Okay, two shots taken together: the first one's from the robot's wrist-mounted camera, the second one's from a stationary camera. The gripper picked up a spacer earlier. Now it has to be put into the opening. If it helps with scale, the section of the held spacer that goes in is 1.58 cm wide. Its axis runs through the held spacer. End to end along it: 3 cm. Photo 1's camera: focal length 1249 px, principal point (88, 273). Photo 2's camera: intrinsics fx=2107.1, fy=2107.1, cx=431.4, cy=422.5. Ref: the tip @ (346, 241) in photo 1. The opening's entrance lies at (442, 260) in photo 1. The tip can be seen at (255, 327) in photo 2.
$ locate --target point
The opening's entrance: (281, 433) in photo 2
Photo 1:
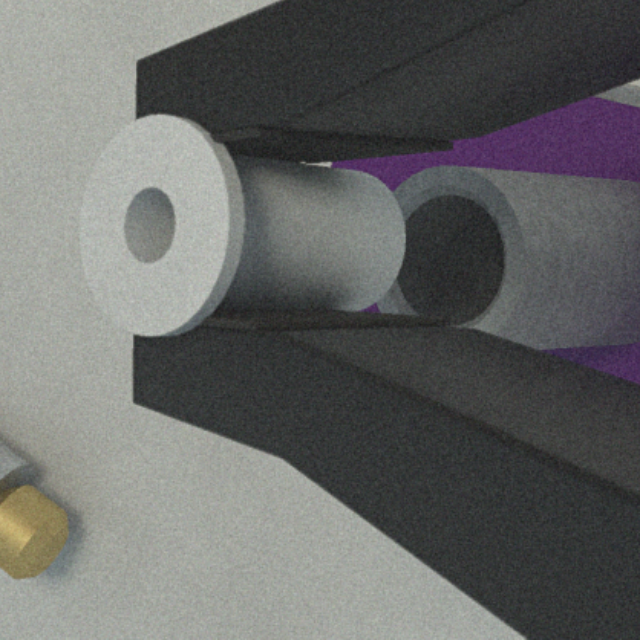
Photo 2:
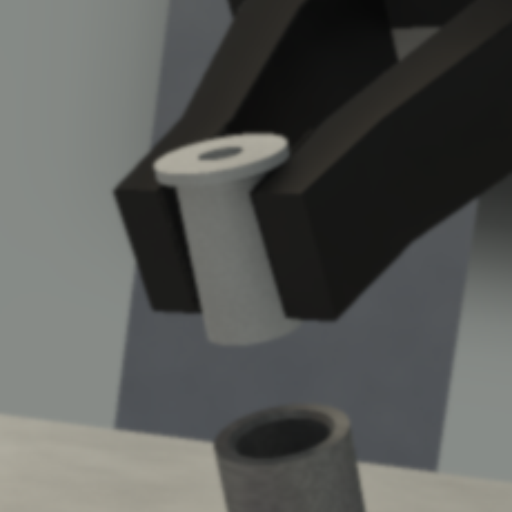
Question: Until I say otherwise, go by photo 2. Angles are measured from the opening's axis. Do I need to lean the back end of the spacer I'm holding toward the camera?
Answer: Yes.
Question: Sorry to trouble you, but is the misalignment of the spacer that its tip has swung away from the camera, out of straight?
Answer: No
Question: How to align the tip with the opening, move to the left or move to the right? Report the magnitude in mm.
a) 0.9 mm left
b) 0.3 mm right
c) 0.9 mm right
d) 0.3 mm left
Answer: c
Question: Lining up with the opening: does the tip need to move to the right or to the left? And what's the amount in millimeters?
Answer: 0.9 mm right
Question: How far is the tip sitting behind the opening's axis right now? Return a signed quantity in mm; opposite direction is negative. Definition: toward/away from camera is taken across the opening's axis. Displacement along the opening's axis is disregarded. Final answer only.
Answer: +2.2
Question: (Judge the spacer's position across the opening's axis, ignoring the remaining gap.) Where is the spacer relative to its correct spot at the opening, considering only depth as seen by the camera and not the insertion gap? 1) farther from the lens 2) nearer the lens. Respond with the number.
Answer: 1
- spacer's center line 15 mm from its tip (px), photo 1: (253, 233)
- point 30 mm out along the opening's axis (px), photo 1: (263, 258)
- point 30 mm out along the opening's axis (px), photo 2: (248, 266)
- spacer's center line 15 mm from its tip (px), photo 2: (237, 240)
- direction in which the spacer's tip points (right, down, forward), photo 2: [0.16, 0.92, 0.37]
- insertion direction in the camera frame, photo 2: [0.14, 0.90, 0.42]
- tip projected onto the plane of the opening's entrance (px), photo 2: (275, 429)
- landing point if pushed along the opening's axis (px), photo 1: (451, 244)
